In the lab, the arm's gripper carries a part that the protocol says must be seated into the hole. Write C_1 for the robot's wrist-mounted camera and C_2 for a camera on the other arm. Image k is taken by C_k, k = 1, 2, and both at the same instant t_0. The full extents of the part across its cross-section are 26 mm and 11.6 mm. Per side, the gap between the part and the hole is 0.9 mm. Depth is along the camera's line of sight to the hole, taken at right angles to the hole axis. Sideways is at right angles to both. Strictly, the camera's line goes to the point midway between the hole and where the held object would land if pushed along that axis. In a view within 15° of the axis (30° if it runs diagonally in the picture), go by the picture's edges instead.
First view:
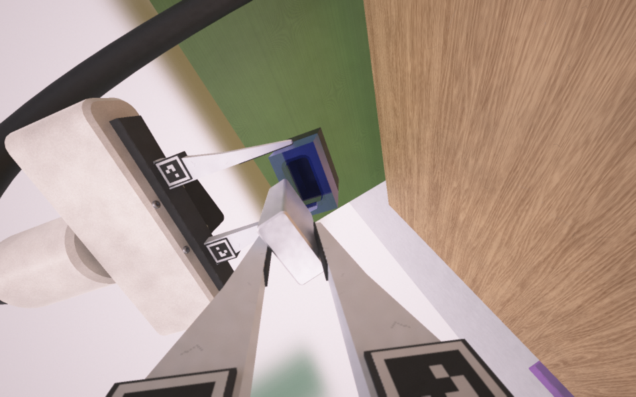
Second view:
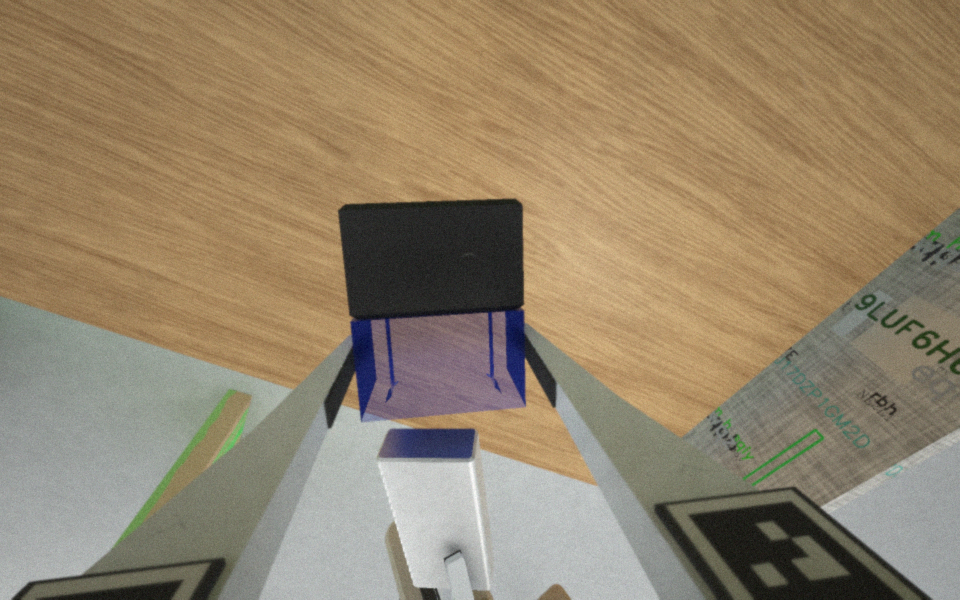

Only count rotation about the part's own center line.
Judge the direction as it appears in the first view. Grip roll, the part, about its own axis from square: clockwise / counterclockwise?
counterclockwise

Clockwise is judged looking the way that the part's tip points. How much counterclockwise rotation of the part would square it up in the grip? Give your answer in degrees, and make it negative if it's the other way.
-31
